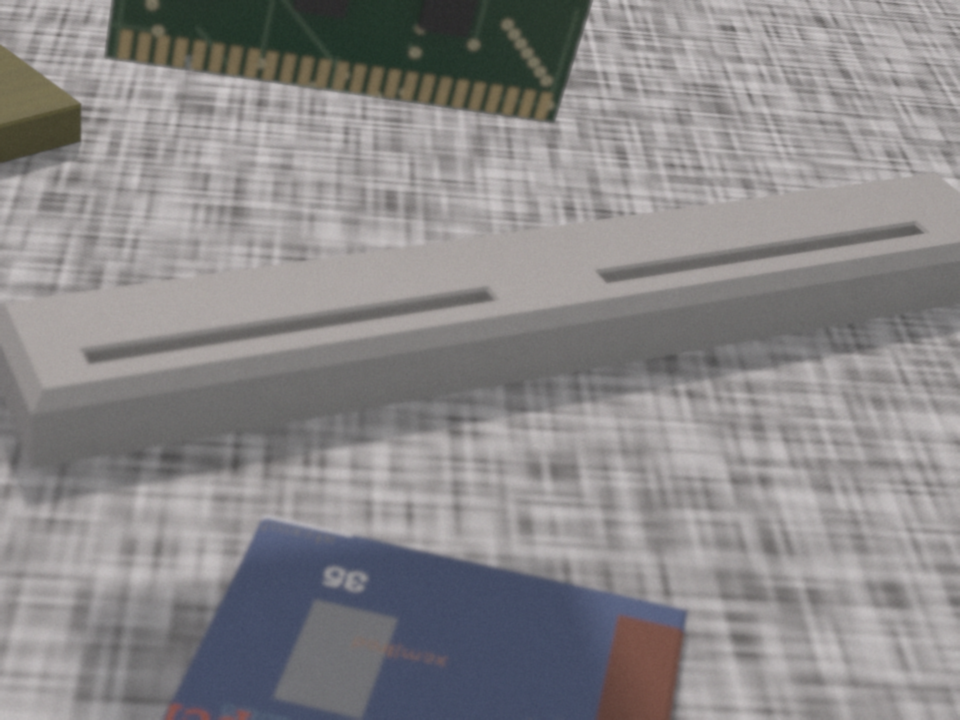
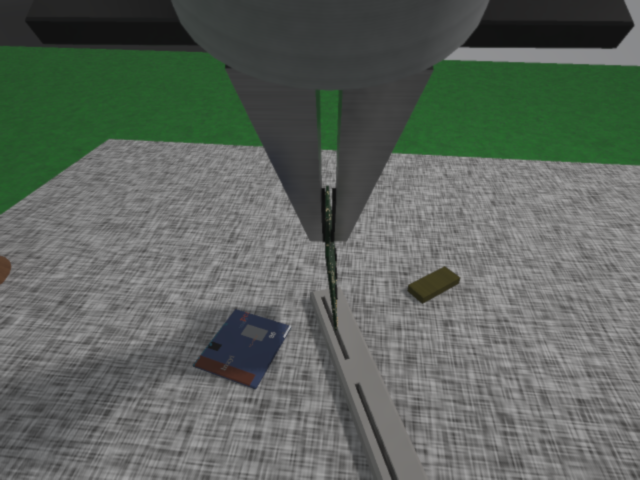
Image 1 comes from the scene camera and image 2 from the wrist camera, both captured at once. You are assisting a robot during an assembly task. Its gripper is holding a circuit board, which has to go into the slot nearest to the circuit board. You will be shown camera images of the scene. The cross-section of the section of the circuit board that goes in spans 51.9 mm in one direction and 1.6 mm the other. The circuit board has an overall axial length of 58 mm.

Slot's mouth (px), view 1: [298, 323]
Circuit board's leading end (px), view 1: [335, 89]
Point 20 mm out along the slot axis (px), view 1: [309, 180]
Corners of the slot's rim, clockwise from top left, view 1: [83, 349], [487, 287], [495, 298], [89, 362]
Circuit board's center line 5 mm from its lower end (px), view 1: [344, 51]
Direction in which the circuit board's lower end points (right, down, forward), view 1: [-0.24, 0.76, 0.60]
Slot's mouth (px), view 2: [333, 325]
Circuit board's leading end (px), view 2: [335, 292]
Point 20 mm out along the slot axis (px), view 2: [334, 303]
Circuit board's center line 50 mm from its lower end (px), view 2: [328, 228]
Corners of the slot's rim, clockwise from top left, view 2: [320, 296], [324, 296], [349, 358], [345, 359]
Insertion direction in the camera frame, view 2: [-0.01, 0.79, 0.61]
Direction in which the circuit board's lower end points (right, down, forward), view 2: [0.08, 0.71, 0.70]
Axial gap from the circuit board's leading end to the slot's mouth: 31.7 mm
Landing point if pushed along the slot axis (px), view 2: [334, 327]
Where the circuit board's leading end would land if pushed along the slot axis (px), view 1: [317, 321]
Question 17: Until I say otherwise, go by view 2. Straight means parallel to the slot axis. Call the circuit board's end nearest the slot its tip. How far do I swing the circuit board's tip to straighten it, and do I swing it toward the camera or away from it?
7°, toward the camera
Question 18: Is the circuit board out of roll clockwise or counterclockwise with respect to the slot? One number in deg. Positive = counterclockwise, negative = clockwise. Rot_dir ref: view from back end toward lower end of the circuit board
-17
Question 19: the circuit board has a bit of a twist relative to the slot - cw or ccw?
cw
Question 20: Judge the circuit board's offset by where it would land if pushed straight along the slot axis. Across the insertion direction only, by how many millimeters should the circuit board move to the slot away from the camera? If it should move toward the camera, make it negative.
+2.3 mm
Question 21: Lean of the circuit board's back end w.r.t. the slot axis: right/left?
Left
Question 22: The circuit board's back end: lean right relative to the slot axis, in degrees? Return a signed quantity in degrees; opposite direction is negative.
-5
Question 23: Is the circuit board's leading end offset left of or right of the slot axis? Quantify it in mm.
Right, 0.5 mm
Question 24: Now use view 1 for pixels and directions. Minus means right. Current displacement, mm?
-2.3 mm
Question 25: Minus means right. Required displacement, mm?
2.3 mm
